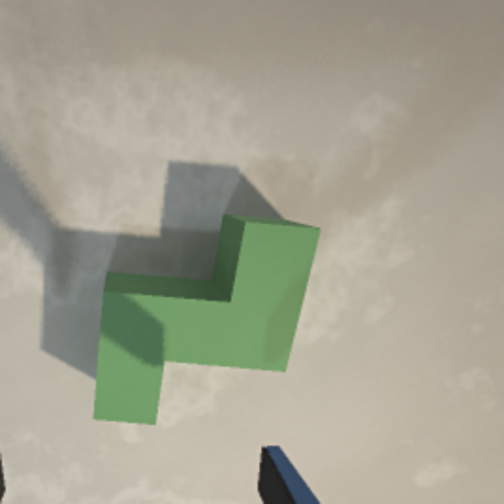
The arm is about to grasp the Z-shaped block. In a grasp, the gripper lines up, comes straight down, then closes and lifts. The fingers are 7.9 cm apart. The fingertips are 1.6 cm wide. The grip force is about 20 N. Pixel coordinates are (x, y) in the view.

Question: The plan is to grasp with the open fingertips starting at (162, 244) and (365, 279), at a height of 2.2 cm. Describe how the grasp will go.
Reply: It's held firmly, and lifts cleanly.
